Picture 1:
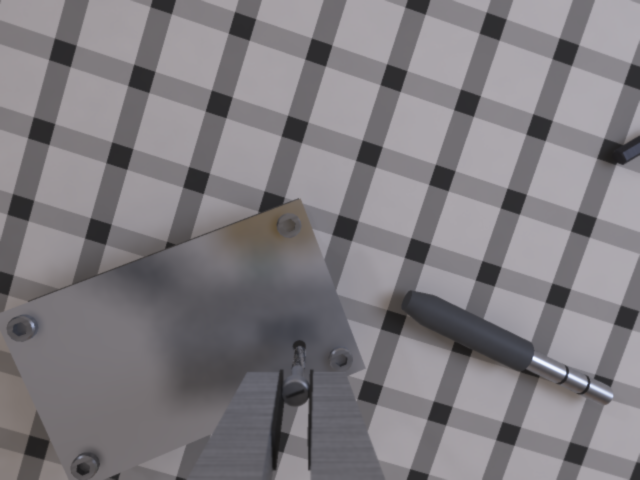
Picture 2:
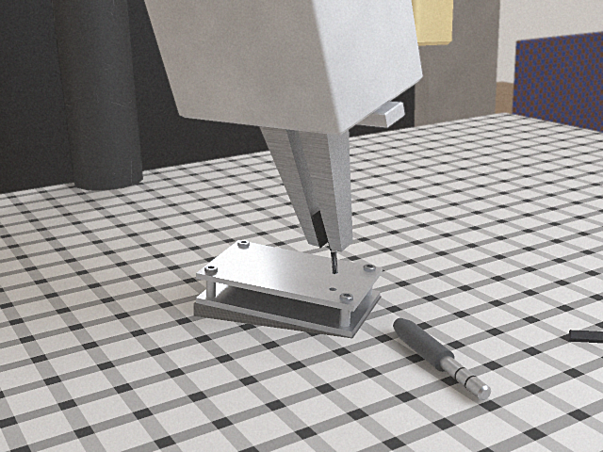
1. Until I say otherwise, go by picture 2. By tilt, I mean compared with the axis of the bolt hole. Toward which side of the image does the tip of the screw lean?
Right

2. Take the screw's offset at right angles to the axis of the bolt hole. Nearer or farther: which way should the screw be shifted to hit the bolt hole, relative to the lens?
Nearer

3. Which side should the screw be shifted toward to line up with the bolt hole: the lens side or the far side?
the lens side

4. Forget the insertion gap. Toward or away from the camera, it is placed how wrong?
Too far away from the camera
